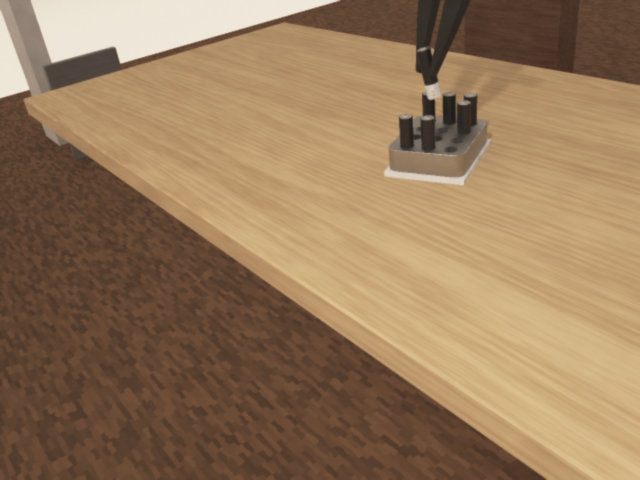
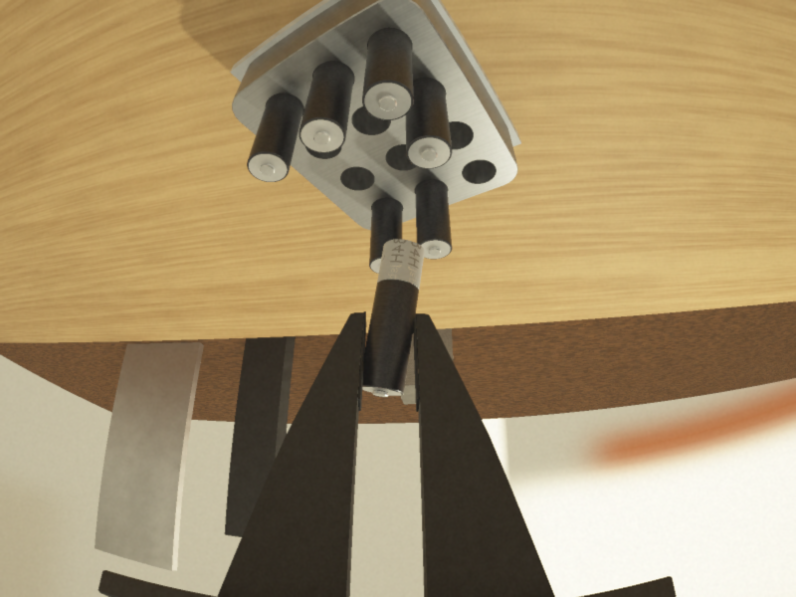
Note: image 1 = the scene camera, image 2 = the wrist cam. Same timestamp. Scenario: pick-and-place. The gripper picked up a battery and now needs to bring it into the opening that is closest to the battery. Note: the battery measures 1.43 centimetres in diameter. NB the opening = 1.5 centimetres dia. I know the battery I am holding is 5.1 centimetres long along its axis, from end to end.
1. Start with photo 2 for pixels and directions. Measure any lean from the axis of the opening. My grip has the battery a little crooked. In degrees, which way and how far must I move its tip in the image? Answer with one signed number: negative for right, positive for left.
8.6°
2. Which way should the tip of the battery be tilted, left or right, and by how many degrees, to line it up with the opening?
Left, 8.6 degrees
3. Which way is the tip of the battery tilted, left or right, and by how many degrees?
Right, 8.6 degrees
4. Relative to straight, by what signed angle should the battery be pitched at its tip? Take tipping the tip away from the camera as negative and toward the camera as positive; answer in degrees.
-8.2°
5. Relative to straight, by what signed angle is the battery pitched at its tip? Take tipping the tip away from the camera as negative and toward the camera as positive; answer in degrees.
+8.2°
